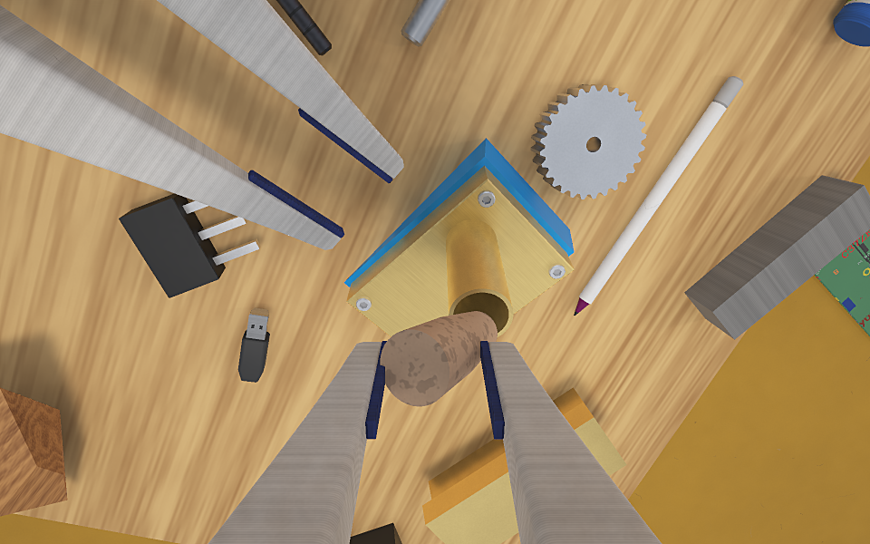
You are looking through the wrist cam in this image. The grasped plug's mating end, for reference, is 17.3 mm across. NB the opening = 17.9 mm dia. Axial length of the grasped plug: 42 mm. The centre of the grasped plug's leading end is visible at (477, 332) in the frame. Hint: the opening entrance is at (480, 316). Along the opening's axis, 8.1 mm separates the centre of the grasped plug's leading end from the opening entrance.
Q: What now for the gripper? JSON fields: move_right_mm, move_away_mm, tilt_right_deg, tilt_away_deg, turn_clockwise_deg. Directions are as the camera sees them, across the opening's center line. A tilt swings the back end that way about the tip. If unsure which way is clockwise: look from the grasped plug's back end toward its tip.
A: {"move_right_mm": 1.8, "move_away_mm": -0.1, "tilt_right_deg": 21, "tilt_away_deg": 28, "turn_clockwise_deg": 0}
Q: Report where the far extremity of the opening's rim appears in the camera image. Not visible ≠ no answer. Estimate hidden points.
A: (483, 338)
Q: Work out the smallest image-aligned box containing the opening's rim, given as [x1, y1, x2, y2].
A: [453, 292, 508, 338]
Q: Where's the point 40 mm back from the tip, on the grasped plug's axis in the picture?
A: (417, 365)
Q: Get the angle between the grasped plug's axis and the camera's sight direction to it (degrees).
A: 24 deg
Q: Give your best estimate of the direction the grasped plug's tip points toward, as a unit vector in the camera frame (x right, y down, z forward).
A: [0.42, -0.09, 0.90]
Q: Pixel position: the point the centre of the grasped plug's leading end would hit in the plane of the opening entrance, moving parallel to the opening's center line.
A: (475, 316)
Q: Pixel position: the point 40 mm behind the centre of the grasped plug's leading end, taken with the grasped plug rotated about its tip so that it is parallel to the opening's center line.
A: (488, 433)
